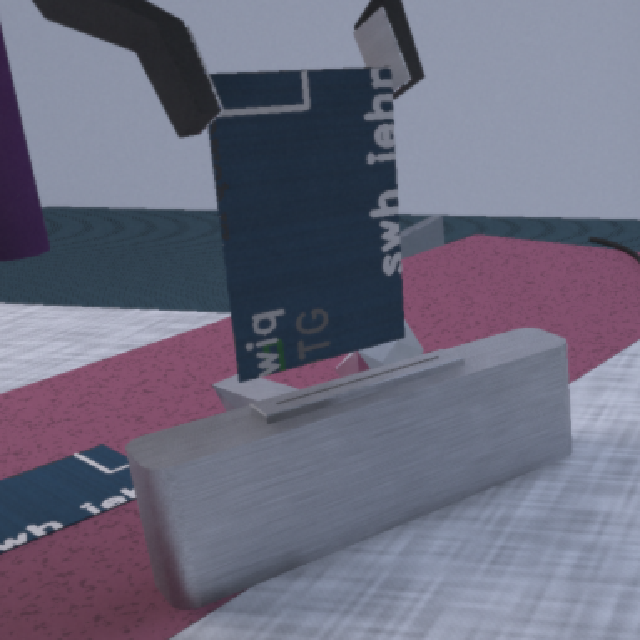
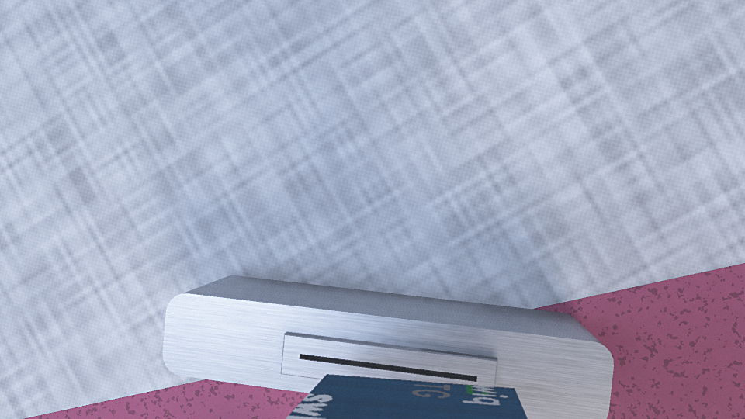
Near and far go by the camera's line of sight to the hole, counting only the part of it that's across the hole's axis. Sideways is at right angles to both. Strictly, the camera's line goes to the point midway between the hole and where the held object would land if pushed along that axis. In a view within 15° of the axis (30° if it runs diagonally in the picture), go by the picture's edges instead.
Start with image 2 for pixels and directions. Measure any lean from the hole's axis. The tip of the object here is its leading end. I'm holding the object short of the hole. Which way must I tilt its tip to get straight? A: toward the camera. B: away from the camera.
A
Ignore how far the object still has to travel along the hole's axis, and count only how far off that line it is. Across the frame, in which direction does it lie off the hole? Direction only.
right
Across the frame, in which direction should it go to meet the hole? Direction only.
left
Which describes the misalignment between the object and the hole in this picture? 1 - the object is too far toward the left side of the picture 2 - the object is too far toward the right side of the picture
2
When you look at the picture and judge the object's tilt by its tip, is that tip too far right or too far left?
The tip is too far right.
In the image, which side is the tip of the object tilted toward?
Right
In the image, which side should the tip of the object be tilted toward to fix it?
Left
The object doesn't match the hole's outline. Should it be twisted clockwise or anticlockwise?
clockwise
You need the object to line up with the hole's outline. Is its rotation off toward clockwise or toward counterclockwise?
It's off toward counterclockwise.
